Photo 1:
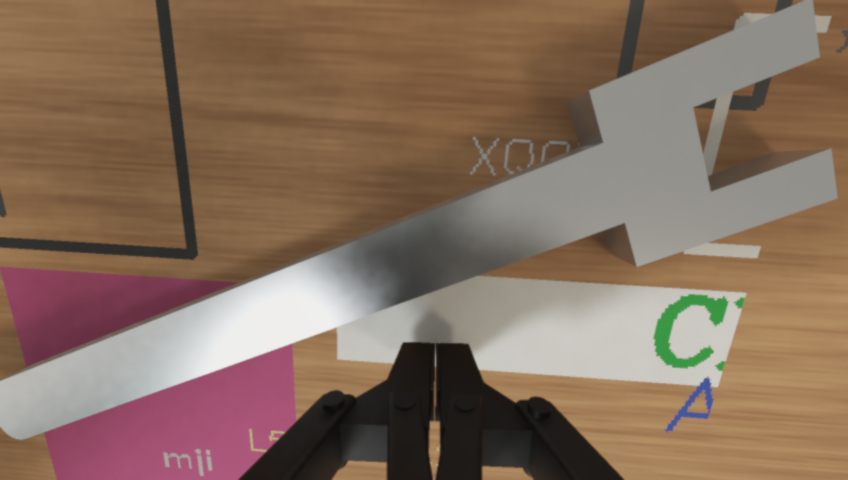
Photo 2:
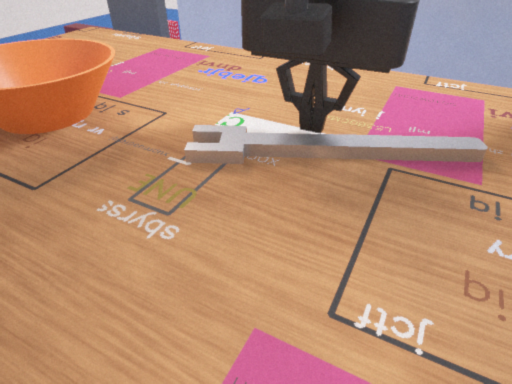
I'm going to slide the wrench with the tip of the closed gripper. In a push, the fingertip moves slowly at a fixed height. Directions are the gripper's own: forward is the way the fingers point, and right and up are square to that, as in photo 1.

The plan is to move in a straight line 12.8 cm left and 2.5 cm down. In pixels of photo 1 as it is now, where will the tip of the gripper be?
[52, 413]

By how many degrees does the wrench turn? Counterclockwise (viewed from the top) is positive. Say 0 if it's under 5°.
0
